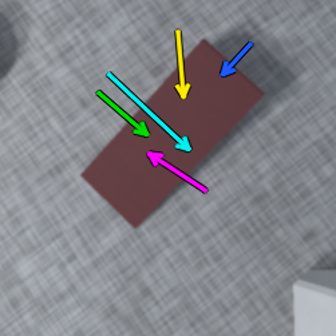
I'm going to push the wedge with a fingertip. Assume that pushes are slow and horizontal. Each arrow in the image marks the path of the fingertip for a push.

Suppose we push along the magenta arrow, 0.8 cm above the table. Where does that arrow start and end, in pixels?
From (205, 190) to (149, 154)

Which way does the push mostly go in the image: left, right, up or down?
left

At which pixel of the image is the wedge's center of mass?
(185, 117)

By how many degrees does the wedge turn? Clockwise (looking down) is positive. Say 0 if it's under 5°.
32
